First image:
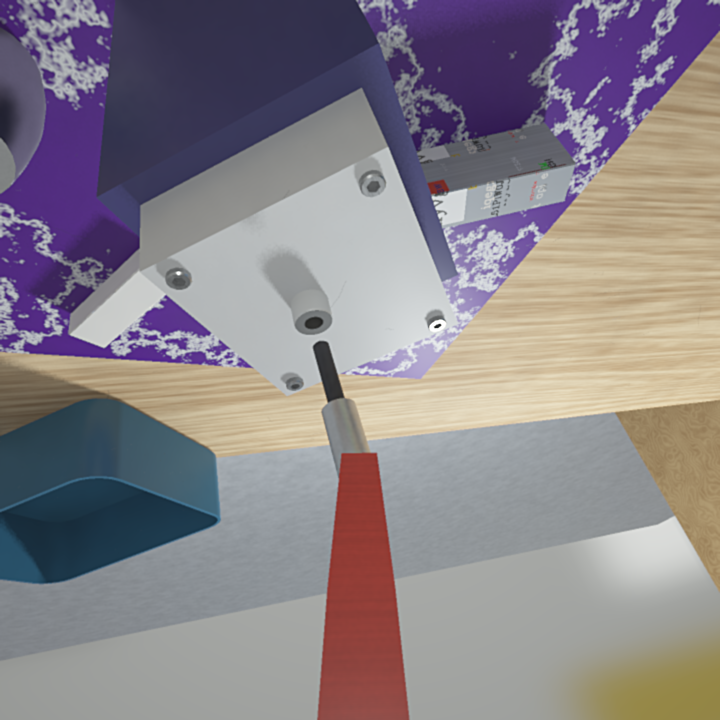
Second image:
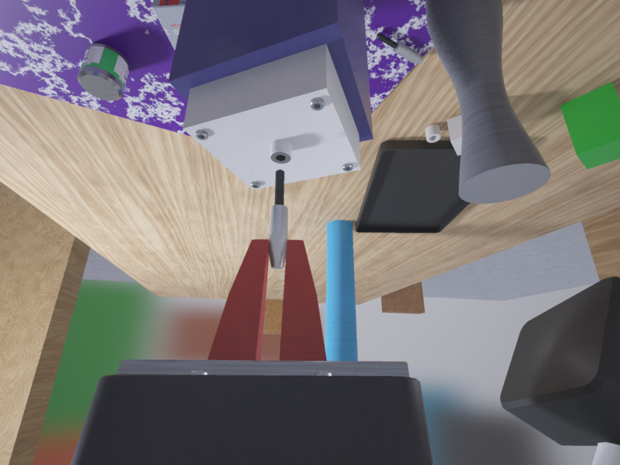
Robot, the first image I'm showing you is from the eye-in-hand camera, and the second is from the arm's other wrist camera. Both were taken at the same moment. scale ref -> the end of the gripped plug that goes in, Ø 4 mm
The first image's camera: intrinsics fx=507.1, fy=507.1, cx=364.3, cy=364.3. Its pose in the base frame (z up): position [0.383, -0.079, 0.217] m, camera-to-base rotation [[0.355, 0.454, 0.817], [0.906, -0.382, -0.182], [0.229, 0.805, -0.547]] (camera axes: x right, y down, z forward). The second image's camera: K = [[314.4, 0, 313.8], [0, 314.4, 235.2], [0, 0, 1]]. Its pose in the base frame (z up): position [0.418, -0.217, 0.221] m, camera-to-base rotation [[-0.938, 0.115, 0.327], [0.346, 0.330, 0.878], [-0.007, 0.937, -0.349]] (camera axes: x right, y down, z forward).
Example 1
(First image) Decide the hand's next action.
Tilt the gripped plug's tail end 2° left, pivoting on its leading end. Then slide it straight in.
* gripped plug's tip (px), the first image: (320, 344)
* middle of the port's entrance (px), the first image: (313, 322)
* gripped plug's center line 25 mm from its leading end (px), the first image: (346, 436)
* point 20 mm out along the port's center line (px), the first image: (329, 392)
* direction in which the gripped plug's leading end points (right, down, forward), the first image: [-0.27, -0.79, 0.56]
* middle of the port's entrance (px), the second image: (280, 157)
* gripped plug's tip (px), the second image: (280, 171)
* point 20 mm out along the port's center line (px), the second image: (278, 197)
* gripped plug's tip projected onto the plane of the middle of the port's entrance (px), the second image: (280, 158)
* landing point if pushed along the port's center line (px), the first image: (315, 322)

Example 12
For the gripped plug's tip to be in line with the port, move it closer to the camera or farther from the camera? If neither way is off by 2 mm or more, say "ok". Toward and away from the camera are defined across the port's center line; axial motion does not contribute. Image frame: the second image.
ok
